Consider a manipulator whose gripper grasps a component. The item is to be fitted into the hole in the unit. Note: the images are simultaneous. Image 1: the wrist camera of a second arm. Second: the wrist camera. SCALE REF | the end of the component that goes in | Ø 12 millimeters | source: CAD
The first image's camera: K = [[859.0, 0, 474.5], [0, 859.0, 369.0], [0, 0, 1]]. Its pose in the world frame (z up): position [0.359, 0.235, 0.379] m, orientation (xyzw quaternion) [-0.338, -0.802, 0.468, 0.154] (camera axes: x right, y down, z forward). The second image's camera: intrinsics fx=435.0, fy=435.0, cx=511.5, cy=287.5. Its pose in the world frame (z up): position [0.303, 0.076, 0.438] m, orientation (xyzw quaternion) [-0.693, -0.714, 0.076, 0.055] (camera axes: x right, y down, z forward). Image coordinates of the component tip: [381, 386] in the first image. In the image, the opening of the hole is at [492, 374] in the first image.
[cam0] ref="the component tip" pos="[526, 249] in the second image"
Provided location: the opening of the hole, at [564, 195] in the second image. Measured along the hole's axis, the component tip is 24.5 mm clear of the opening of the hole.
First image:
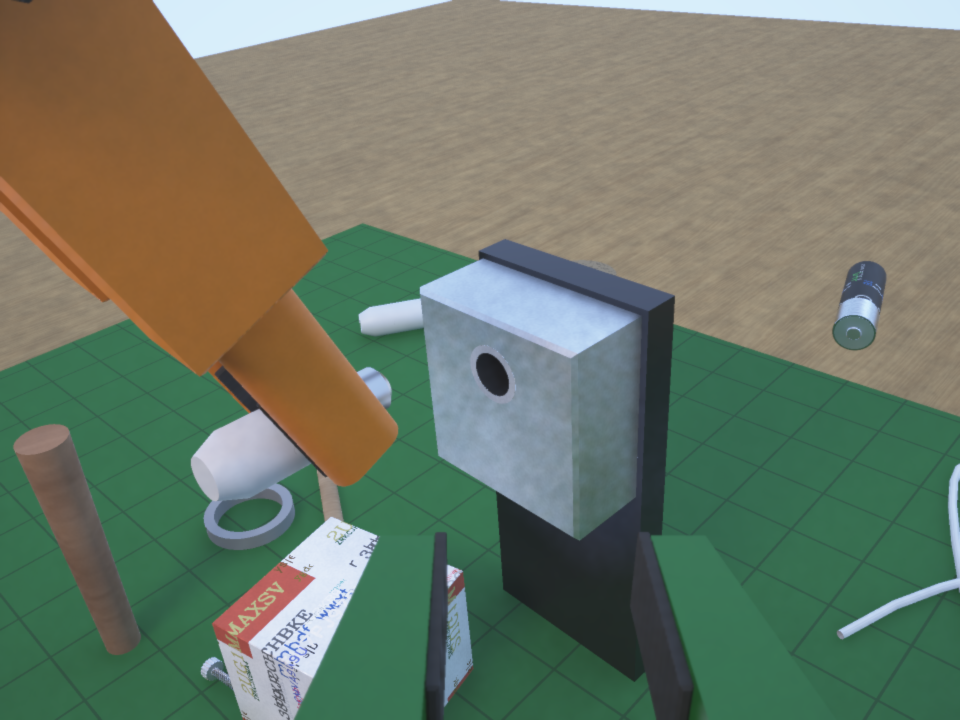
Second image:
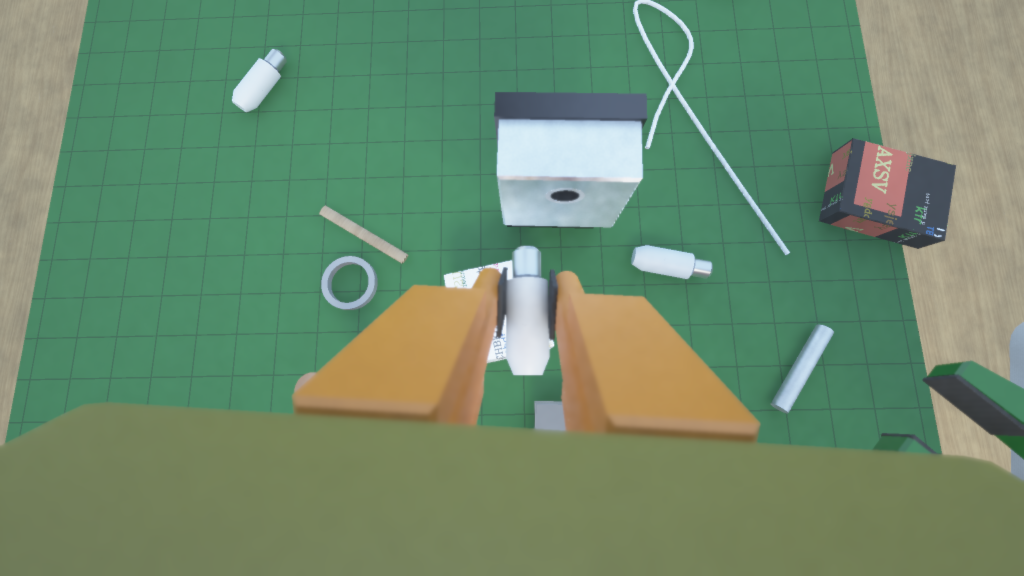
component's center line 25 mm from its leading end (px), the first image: [301, 427]
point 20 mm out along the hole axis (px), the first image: [435, 406]
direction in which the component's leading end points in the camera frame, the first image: [0.70, -0.39, 0.60]
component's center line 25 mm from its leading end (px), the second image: [527, 308]
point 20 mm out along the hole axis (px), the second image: [564, 240]
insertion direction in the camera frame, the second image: [0.03, -0.98, 0.18]
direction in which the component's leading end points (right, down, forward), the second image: [0.00, -0.98, 0.21]
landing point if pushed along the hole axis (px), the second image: [527, 193]
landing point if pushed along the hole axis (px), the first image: [451, 349]

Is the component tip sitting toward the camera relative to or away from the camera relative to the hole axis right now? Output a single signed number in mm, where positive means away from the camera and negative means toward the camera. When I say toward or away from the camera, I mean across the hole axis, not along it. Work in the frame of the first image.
11.5

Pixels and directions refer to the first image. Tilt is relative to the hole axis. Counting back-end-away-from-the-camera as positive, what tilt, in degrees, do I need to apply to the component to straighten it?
2 degrees

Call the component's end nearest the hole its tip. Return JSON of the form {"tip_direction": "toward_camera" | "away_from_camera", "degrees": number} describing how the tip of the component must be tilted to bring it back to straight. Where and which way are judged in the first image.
{"tip_direction": "toward_camera", "degrees": 2}

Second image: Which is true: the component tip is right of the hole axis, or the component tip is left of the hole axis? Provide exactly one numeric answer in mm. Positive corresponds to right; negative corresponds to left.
-15.8

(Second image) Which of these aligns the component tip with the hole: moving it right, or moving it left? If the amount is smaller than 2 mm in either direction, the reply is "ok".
right

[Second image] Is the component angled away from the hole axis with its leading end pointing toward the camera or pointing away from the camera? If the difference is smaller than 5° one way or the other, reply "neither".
neither

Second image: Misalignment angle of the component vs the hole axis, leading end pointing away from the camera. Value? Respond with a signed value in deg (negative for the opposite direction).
1
